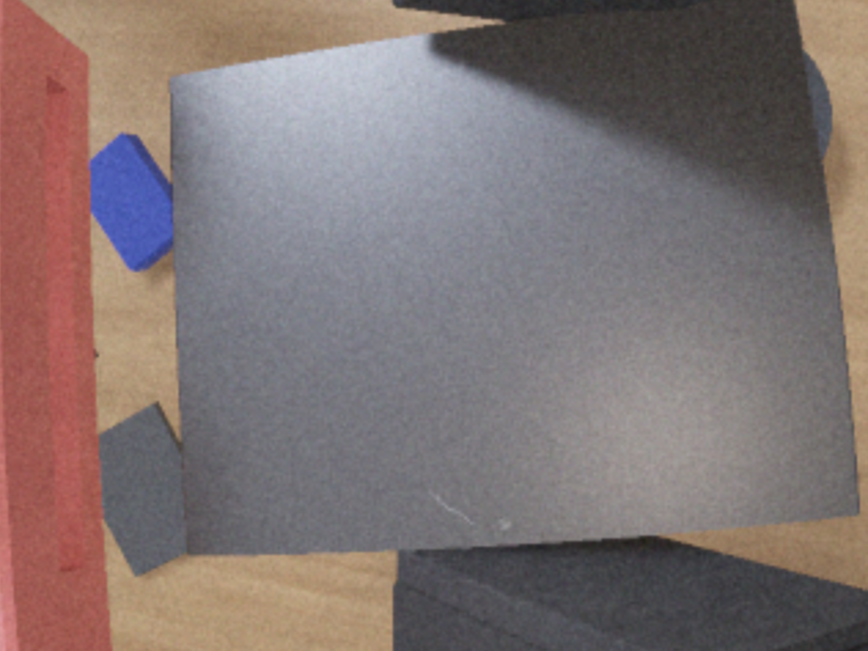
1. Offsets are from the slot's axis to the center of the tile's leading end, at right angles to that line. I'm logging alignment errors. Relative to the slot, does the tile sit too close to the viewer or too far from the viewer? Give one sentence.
It sits too far from the viewer.
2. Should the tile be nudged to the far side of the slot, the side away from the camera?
No
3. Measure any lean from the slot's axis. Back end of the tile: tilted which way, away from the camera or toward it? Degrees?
Toward the camera, 5.8°
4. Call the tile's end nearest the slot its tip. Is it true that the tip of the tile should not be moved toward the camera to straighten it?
No
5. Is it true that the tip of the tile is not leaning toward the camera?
Yes
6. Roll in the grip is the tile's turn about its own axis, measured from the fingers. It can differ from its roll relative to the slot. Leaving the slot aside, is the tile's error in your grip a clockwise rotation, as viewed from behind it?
Yes
